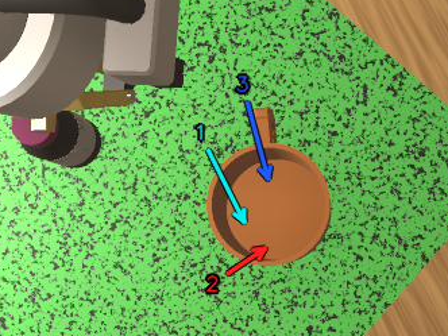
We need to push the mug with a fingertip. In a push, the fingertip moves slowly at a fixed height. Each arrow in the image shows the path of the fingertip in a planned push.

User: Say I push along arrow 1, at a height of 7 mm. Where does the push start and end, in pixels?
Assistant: From (208, 150) to (243, 221)

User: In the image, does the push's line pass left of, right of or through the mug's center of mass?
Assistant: Left of it

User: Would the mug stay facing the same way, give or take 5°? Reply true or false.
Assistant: false
